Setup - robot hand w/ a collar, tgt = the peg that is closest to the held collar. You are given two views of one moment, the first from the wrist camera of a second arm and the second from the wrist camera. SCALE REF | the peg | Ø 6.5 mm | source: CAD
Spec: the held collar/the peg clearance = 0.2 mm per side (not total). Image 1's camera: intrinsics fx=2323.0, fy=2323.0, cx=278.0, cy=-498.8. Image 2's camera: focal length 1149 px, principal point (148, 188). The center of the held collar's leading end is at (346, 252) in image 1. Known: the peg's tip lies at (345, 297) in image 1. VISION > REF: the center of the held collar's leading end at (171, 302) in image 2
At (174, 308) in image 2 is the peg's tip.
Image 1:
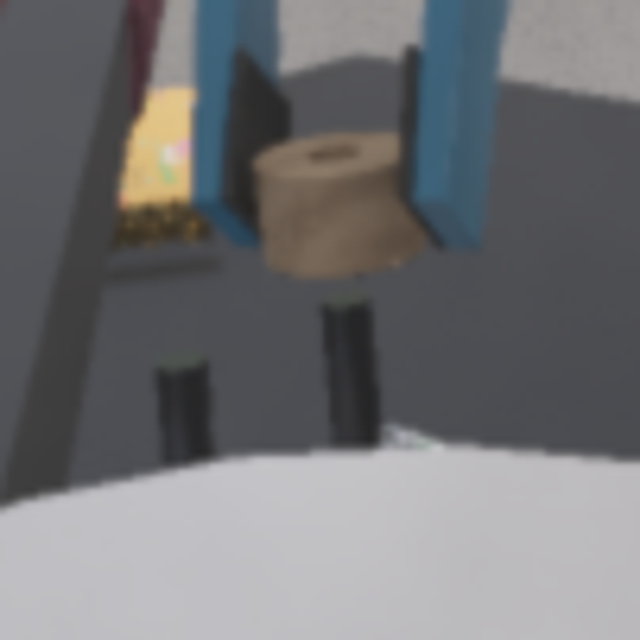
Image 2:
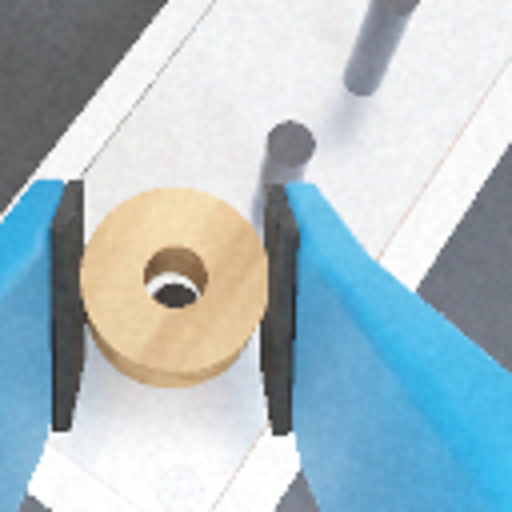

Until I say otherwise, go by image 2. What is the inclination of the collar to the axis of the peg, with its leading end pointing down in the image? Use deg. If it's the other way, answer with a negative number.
0

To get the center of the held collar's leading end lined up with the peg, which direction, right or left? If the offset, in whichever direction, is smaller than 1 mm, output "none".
none

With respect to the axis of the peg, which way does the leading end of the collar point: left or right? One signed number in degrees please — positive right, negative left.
-2

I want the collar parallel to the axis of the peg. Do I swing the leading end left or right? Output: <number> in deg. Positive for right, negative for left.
2
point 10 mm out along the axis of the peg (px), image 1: (338, 219)
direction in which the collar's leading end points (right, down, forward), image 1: [0.12, 0.99, -0.03]
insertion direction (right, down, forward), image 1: [0.09, 1.00, -0.02]
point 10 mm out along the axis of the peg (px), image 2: (175, 289)
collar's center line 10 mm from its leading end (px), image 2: (174, 282)
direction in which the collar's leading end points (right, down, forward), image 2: [-0.02, 0.32, 0.95]
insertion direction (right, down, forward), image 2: [0.01, 0.32, 0.95]
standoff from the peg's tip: 6 mm
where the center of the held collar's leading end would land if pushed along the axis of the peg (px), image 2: (170, 312)
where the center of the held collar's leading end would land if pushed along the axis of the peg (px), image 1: (349, 296)
